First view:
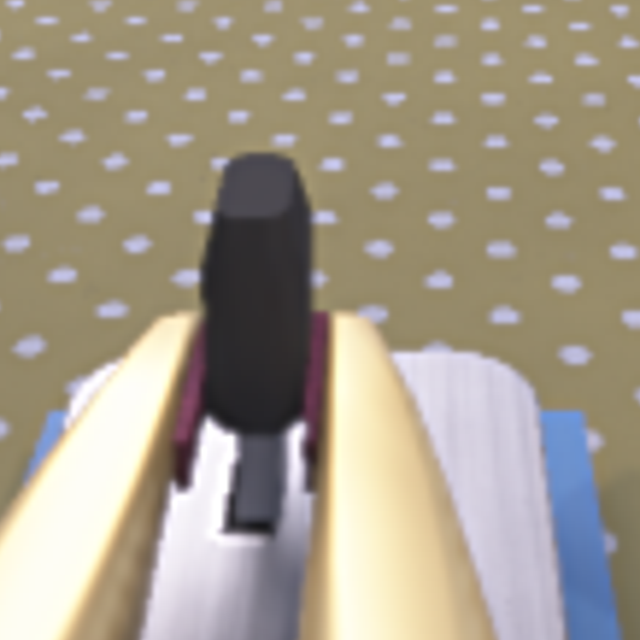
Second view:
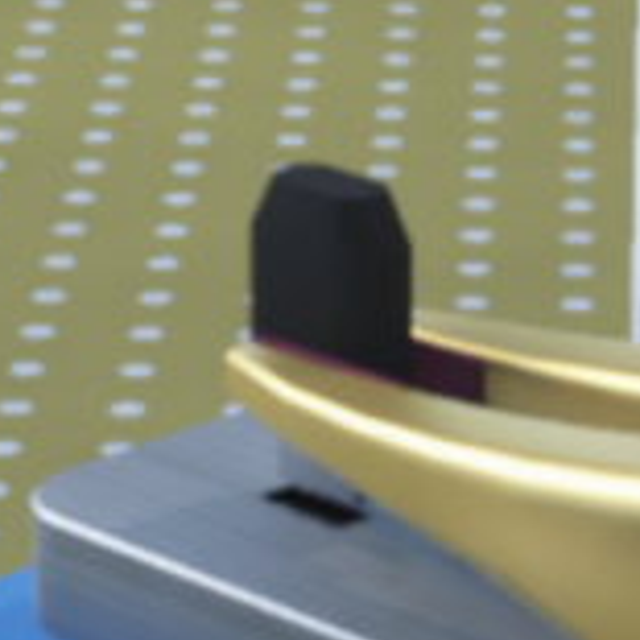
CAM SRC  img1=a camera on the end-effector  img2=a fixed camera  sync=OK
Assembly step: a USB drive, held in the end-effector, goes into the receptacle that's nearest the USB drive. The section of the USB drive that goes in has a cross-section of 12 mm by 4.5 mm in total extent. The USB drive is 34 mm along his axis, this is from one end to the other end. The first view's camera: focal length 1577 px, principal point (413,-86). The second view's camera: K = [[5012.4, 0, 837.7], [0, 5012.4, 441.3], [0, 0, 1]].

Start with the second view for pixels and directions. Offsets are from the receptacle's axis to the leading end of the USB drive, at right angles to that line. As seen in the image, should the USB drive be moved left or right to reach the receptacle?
Left
